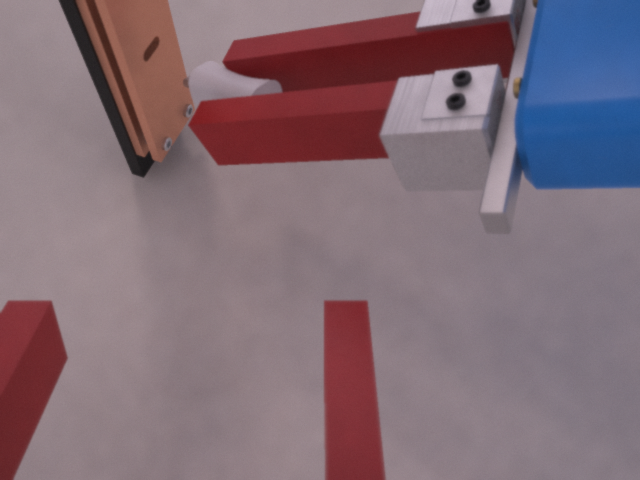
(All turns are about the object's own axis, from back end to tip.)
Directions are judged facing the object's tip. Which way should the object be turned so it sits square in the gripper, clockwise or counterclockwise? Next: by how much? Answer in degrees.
clockwise, 16.7 degrees

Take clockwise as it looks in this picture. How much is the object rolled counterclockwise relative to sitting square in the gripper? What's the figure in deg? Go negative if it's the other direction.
-16.7

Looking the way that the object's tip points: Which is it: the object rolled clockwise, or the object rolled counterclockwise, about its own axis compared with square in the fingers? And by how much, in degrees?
clockwise, 16.7 degrees

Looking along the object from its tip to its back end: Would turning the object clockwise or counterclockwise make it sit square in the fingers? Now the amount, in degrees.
clockwise, 16.7 degrees
